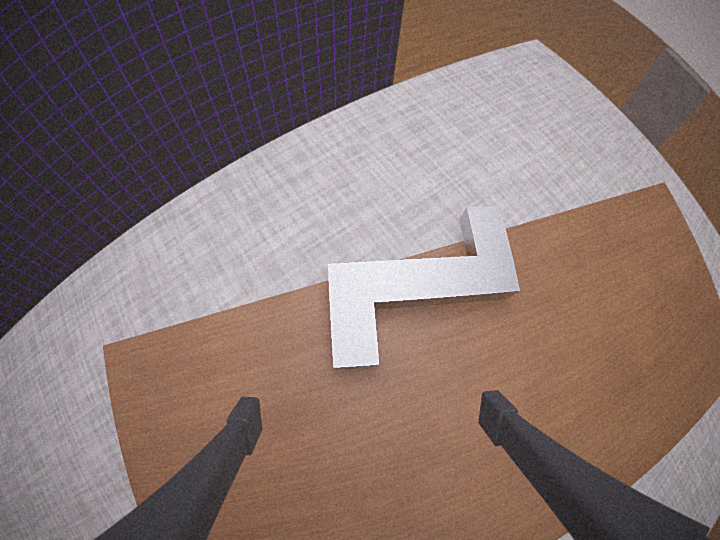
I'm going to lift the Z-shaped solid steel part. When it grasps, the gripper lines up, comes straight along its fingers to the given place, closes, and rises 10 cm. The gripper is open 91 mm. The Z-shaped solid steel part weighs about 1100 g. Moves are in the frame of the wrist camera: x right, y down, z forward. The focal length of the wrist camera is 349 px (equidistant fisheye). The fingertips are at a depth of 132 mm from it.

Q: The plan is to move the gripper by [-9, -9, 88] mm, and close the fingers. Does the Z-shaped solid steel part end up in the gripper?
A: No.
